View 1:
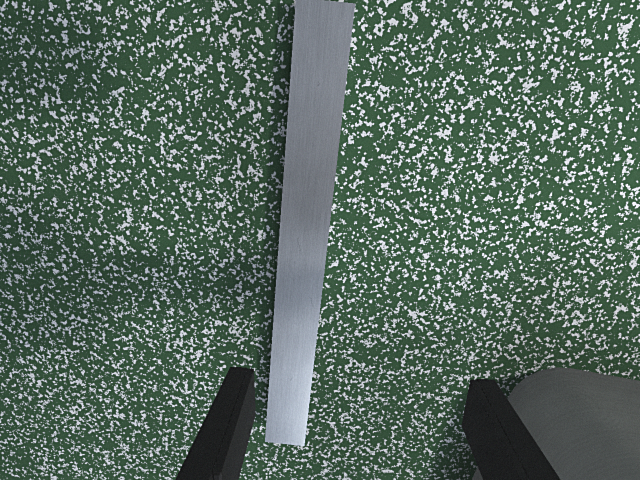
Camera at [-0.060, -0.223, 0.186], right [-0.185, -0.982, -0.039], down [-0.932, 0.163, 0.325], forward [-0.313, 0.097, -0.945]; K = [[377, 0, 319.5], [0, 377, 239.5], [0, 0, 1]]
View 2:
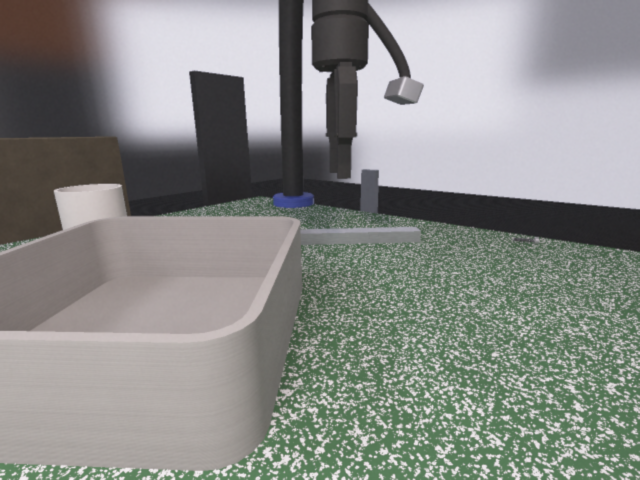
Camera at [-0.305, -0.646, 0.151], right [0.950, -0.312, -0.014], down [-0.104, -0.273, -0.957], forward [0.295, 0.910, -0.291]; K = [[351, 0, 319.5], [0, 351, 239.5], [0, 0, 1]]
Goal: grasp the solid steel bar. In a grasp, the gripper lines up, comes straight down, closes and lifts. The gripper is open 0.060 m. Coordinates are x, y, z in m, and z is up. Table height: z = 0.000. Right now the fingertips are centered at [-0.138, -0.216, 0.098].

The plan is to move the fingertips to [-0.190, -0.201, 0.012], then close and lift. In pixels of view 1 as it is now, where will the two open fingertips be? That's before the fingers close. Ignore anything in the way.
[282, 361] and [392, 366]

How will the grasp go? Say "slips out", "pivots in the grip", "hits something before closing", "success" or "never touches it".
hits something before closing

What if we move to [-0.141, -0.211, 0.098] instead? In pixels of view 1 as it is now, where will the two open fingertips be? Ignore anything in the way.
[242, 402] and [449, 413]

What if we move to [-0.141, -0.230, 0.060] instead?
[312, 323] and [470, 330]
